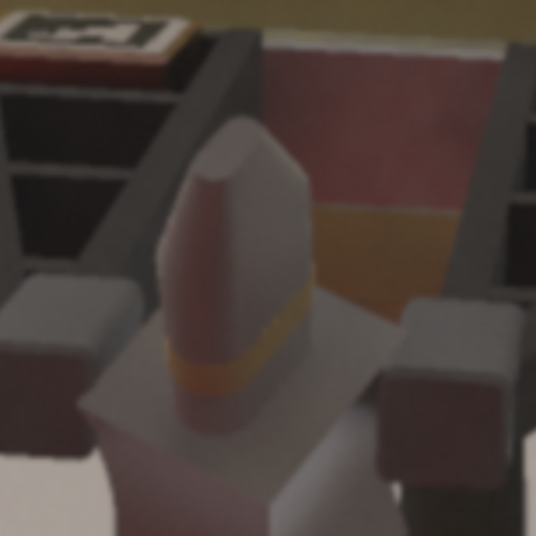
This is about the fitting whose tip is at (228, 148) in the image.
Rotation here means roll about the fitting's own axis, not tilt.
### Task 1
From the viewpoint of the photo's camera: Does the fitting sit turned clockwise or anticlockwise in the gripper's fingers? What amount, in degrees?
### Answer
clockwise, 26°

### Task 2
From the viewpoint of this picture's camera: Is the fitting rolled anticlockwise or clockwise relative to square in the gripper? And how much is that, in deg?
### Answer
clockwise, 26°

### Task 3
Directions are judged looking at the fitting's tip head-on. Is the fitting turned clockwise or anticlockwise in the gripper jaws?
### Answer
clockwise
